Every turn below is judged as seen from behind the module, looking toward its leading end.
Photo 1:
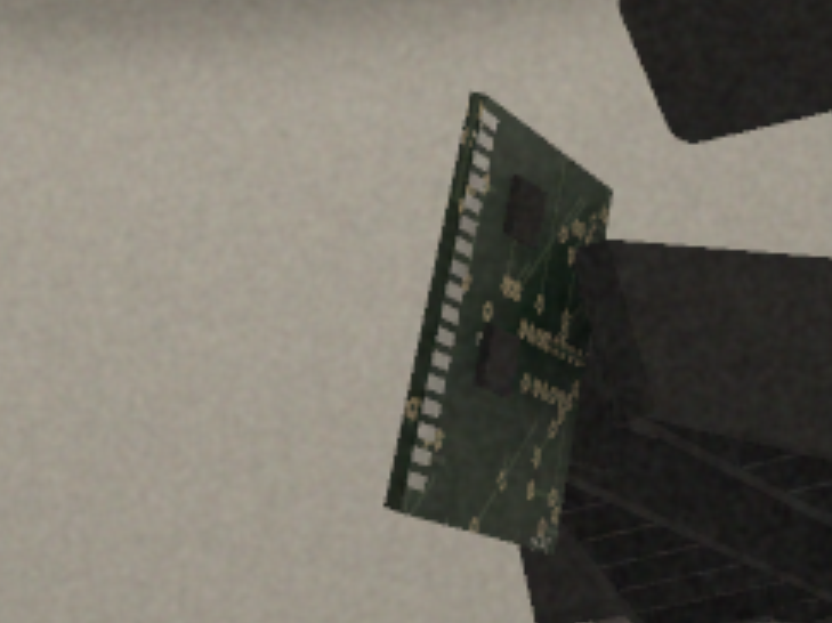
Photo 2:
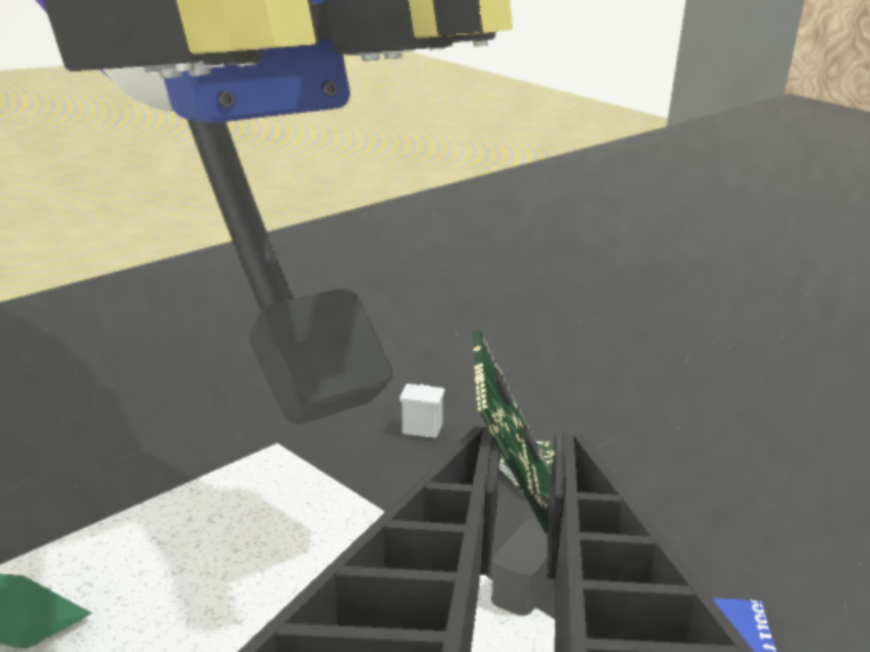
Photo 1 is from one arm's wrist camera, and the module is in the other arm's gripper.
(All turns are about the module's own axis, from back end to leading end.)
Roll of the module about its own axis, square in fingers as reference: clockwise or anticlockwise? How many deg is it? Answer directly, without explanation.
28° anticlockwise
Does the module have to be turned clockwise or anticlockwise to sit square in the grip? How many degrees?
28° clockwise
